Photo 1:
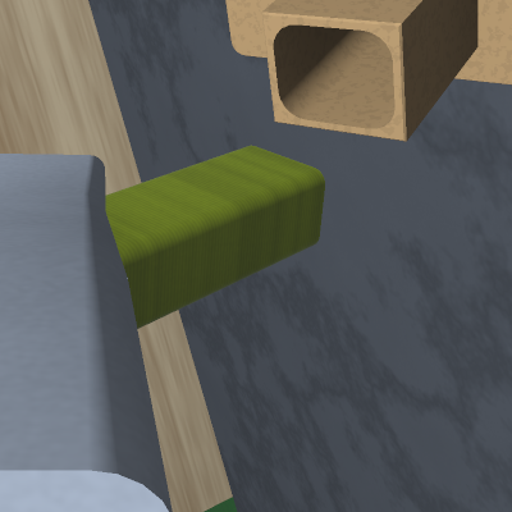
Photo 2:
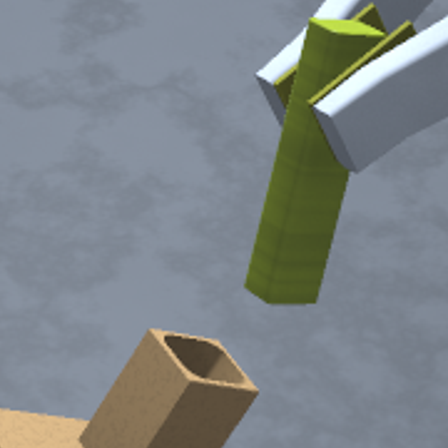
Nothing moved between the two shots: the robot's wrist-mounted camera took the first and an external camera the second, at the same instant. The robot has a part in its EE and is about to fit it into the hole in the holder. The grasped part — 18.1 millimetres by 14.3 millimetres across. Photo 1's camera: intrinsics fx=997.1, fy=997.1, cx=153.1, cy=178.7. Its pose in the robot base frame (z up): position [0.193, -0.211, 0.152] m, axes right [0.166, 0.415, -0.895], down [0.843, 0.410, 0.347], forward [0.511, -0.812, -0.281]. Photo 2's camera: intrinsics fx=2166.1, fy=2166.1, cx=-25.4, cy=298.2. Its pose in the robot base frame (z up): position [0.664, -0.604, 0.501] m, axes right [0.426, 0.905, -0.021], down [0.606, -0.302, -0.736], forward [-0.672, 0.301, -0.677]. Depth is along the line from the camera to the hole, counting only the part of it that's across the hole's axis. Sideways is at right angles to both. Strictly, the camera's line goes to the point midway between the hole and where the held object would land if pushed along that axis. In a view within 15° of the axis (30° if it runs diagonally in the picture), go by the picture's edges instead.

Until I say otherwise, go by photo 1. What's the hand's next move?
Swing the part's rear end 18 degrees right and 4 degrees away from the camera, pivoting on its tip. Roll it 4 degrees counterclockwise, as seen from its rear end. Shift the part 7.3 mm left and 3.5 mm toward the camera. Then guide it straight in.
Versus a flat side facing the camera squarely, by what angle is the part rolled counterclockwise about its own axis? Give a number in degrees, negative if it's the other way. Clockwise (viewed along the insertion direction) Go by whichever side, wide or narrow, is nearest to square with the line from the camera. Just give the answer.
-35
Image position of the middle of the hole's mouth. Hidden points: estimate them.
(332, 77)
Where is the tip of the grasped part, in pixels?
(281, 194)
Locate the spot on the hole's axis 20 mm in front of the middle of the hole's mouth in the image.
(286, 127)
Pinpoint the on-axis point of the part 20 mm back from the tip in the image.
(202, 226)
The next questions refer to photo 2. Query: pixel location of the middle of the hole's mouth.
(204, 359)
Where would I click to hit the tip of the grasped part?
(280, 294)
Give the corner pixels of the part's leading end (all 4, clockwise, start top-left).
(240, 285), (291, 284), (320, 304), (268, 305)
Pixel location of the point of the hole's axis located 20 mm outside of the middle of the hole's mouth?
(240, 305)
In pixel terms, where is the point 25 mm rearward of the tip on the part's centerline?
(300, 212)
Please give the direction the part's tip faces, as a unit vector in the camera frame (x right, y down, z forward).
[-0.18, 0.92, 0.35]
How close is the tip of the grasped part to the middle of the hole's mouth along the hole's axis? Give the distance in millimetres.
30.2 mm
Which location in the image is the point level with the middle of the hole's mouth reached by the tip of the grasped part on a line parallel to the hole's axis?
(225, 376)
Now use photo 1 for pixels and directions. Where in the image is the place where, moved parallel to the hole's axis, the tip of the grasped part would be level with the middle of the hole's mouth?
(351, 113)
